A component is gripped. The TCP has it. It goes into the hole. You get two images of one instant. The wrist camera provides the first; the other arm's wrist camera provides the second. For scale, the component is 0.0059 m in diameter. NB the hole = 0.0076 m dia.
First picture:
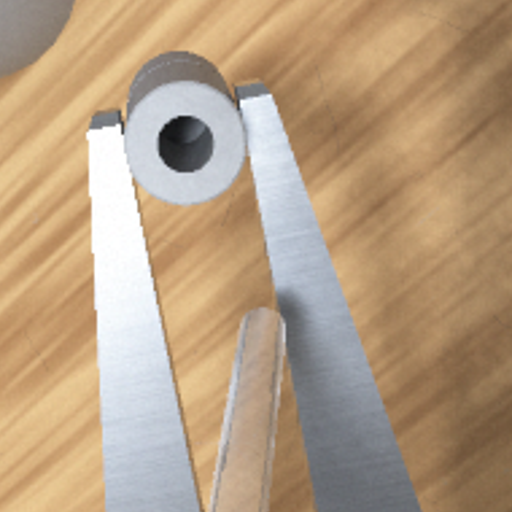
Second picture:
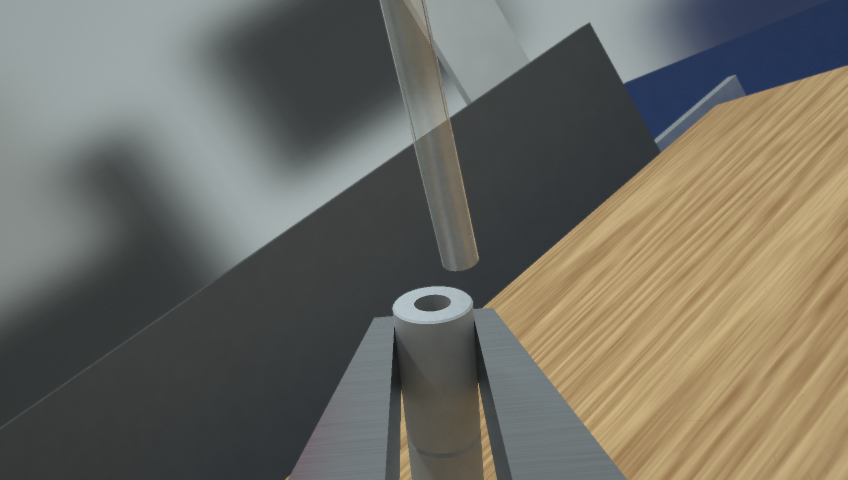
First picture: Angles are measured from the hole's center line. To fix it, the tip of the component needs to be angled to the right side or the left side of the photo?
It needs to be angled to the left side.
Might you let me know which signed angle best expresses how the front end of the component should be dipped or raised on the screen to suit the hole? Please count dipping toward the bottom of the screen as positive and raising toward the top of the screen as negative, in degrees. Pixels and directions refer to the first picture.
+8°
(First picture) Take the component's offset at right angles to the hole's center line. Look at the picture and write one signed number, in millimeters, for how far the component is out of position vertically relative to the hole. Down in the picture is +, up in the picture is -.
+21 mm
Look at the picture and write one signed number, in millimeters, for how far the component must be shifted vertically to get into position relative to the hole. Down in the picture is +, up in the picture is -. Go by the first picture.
-21 mm
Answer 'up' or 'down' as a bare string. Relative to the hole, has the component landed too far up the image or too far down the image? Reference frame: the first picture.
down
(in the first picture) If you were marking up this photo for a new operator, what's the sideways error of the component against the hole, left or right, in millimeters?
Right, 9 mm
